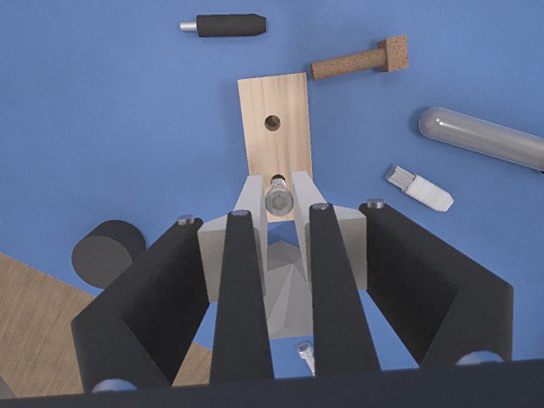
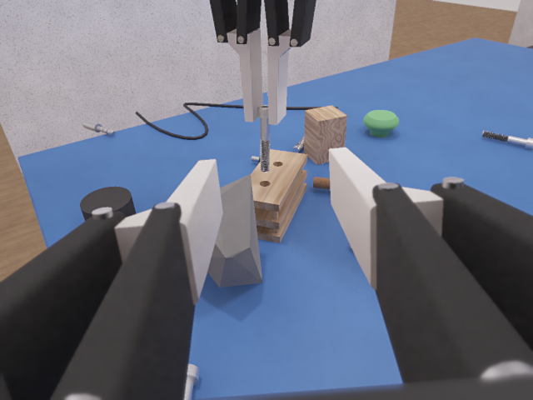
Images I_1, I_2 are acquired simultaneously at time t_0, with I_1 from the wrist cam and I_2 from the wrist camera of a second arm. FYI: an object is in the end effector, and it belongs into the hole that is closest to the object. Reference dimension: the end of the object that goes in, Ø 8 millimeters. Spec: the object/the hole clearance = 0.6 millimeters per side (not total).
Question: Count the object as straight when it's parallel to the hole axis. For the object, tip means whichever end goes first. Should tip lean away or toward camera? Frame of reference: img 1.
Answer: toward

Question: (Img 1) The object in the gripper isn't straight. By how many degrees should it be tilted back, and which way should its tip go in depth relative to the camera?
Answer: 8°, tip toward the camera

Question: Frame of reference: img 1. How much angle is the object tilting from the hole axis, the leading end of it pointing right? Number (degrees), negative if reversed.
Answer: 0

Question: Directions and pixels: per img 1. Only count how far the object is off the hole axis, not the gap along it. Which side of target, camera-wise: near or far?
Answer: Near.
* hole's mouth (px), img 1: (278, 181)
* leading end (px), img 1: (278, 184)
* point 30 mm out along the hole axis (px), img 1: (279, 197)
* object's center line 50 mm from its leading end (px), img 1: (279, 201)
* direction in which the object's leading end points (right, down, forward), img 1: [0.01, -0.22, 0.98]
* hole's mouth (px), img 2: (264, 183)
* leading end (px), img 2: (264, 170)
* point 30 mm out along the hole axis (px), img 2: (263, 151)
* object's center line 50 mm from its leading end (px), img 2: (265, 110)
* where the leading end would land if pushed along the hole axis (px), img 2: (265, 182)
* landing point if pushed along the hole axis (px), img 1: (277, 179)
